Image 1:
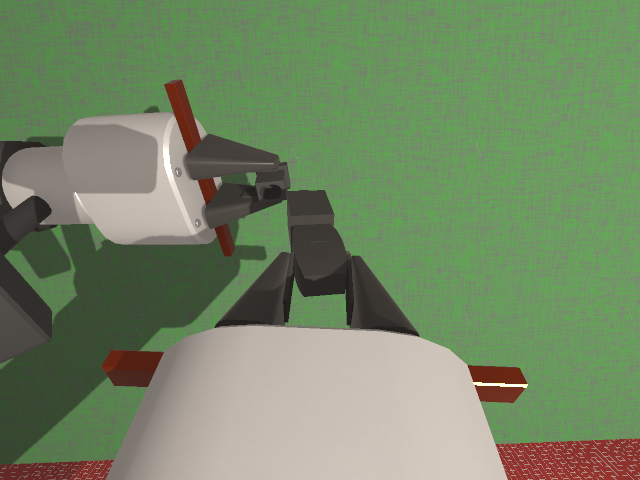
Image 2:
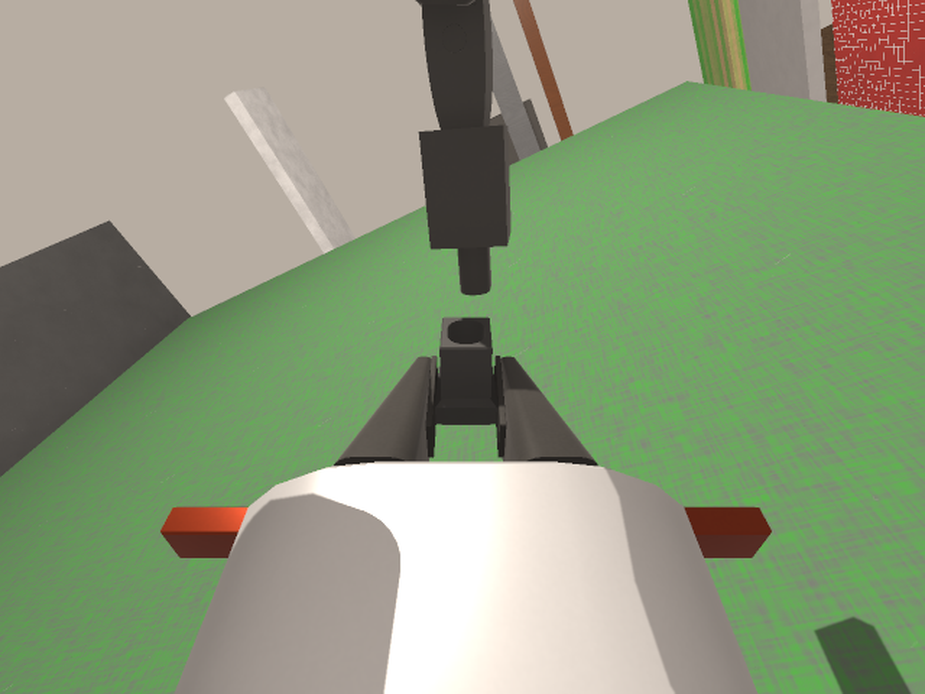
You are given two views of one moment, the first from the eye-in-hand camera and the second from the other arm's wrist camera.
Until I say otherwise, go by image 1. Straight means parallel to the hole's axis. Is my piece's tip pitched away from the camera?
Yes.

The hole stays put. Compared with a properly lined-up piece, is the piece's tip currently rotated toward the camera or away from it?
The tip is rotated 5° away from the camera.

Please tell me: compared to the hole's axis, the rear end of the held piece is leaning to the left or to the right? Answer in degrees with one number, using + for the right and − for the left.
5

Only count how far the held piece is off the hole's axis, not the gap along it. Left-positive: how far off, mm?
-18.3 mm

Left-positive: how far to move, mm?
18.3 mm

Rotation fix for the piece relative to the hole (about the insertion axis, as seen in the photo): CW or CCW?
CCW

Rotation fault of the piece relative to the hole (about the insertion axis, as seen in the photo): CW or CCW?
CW
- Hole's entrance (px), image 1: (271, 192)
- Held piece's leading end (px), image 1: (303, 196)
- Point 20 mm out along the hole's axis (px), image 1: (268, 210)
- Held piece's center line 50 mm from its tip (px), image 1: (314, 244)
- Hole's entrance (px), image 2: (466, 331)
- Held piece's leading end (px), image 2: (476, 289)
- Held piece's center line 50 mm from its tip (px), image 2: (463, 87)
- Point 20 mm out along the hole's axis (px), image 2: (466, 255)
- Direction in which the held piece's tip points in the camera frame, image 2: [0.07, 0.91, 0.41]
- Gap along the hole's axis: 3.7 mm
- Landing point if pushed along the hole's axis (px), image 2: (476, 300)
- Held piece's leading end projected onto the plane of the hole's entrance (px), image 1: (303, 193)

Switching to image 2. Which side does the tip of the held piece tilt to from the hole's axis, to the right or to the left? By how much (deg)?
Right, 4°

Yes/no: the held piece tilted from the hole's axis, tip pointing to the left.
No
